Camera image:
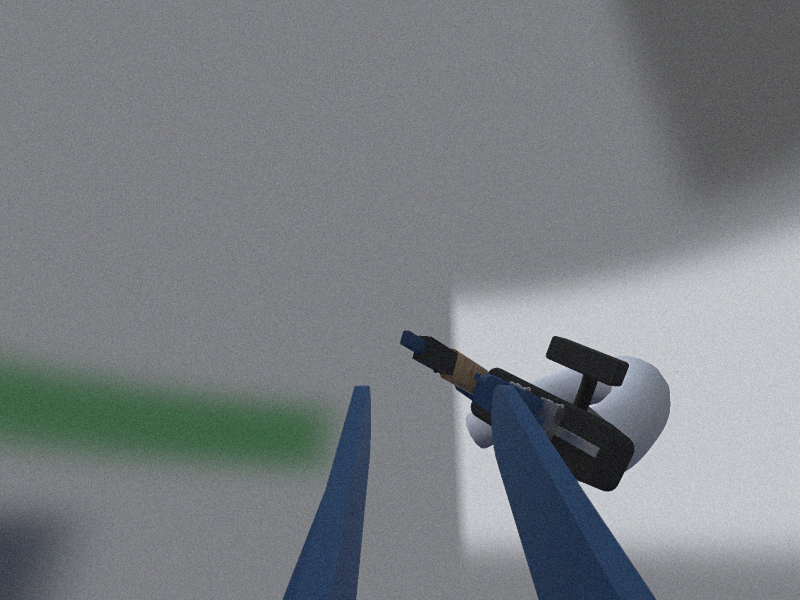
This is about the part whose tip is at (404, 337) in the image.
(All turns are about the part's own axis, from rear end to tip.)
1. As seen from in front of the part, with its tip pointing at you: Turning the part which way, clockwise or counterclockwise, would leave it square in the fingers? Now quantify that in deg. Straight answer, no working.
18.3° clockwise
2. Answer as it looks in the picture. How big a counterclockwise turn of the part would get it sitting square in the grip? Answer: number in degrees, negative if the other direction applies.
-18.3
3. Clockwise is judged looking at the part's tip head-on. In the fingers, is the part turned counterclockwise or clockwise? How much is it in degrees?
18.3° counterclockwise
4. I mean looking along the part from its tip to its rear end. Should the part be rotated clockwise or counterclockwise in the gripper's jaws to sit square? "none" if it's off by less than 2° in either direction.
clockwise
